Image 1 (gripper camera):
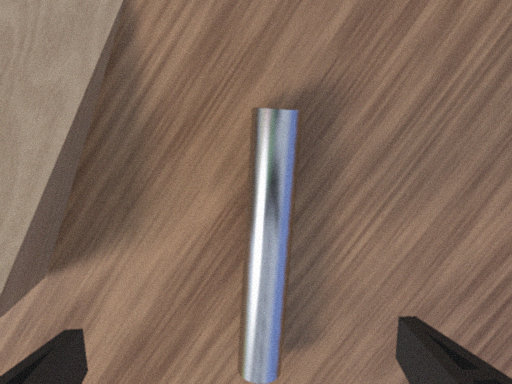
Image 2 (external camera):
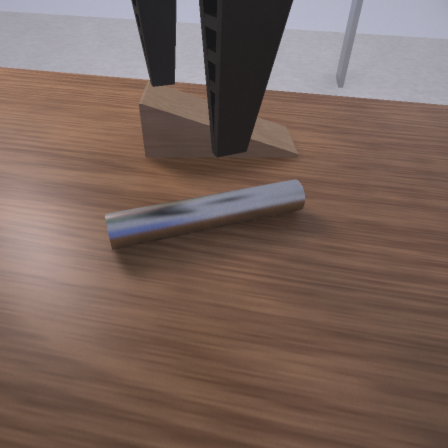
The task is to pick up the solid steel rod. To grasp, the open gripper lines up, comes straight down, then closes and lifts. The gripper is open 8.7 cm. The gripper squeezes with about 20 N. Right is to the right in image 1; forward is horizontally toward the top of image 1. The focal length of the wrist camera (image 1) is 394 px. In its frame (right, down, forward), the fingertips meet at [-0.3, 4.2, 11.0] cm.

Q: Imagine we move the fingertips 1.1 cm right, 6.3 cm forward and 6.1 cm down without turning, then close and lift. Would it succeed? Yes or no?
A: Yes

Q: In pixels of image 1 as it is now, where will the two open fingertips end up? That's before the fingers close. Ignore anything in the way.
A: [157, 112] and [377, 108]

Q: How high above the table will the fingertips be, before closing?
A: 0.5 cm

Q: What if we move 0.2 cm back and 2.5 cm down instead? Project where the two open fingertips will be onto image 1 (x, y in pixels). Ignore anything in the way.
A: [114, 310] and [367, 301]
